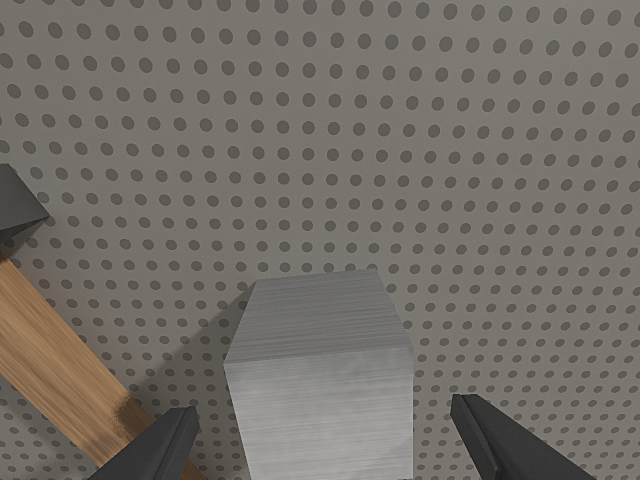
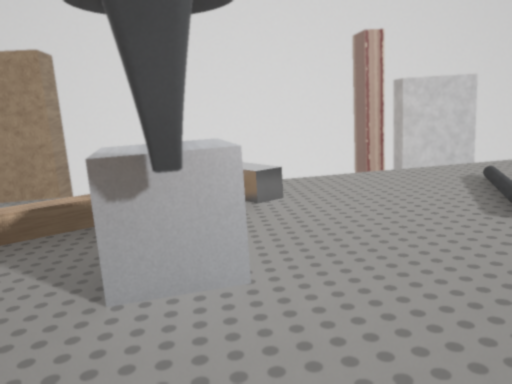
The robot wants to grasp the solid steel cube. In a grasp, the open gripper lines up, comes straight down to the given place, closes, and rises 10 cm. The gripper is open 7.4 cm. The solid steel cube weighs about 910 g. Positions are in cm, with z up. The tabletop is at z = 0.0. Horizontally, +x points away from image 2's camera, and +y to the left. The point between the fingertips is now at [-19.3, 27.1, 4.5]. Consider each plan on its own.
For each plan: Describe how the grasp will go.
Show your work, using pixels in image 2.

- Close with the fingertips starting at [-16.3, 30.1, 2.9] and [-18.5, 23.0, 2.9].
Open fingertips: [121, 187] and [278, 186]
Their height above the table: 2.9 cm
Way in: clear.
The fingers overlap it by 1.9 cm from their tips.
They meet a corner or a slope.
That's too steep for friction to hold.
Answer: It slips out as the fingers close.

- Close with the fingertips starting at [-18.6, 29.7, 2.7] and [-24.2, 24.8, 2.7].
Open fingertips: [113, 202] and [222, 236]
Their height above the table: 2.7 cm
Way in: a finger hits the solid steel cube at [115, 148].
Answer: A finger hits the solid steel cube on the way in.
